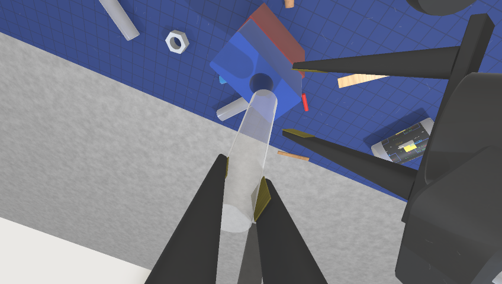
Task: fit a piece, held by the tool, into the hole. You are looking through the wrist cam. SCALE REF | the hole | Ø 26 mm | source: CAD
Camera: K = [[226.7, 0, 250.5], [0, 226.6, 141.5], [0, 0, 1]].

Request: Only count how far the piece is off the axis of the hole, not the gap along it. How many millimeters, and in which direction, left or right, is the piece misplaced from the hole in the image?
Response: 8.1 mm, right
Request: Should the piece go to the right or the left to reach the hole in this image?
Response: The left
